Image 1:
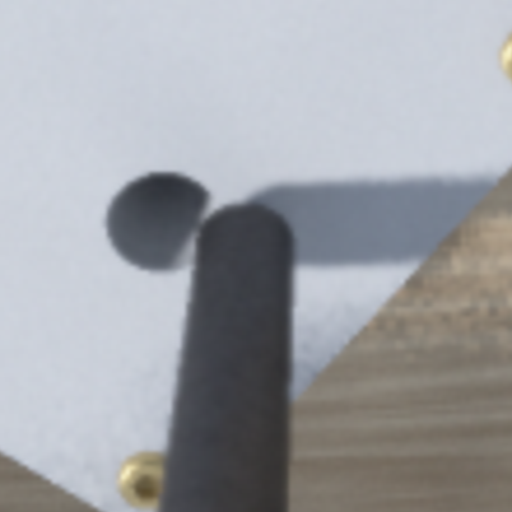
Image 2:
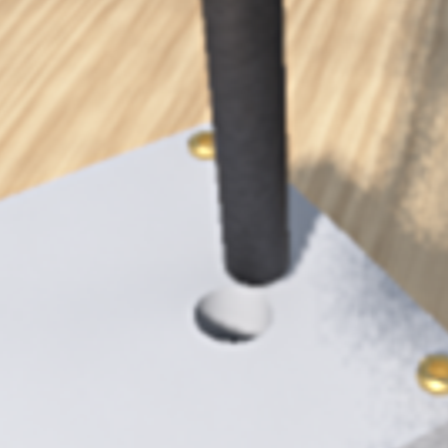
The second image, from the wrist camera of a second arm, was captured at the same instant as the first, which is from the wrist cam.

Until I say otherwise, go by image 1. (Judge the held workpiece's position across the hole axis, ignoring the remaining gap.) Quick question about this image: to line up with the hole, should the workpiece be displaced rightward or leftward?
It should be displaced leftward.
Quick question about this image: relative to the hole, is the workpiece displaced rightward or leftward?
It's displaced rightward.
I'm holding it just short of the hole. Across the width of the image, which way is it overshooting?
To the right.
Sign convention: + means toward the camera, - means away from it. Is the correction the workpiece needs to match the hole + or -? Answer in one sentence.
The correction is +.
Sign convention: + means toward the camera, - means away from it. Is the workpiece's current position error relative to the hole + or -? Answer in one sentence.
The error is -.
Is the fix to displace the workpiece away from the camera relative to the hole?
No
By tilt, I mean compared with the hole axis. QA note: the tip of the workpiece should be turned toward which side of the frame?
Left
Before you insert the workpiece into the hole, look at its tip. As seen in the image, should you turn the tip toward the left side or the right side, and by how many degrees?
The left side, 7 degrees
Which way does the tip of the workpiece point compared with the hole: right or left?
Right
